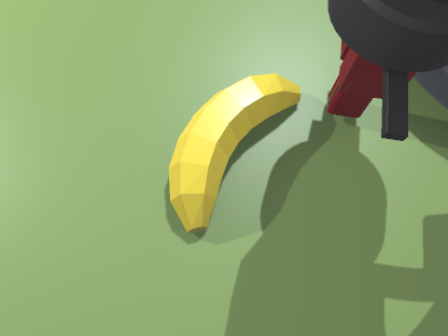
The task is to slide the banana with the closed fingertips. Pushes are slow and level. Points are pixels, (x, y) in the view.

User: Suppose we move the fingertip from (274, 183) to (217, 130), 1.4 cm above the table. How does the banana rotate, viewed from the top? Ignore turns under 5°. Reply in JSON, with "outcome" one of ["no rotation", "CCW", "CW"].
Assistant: {"outcome": "CW"}
